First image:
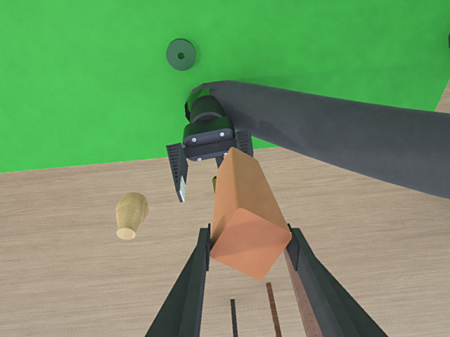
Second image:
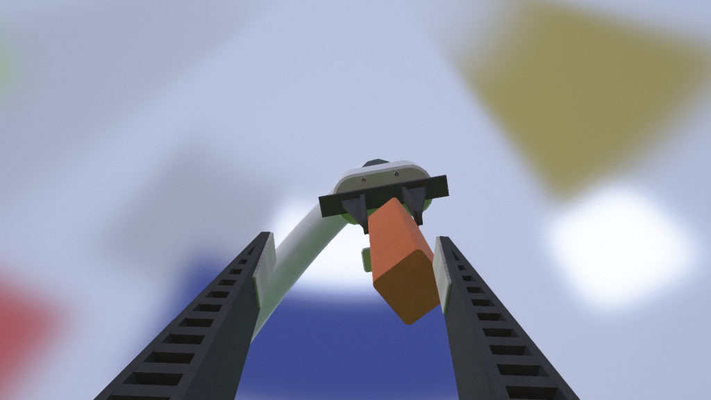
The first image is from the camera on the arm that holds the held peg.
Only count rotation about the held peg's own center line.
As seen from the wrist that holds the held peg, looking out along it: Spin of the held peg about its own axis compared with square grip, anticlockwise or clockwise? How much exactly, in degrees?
29° clockwise
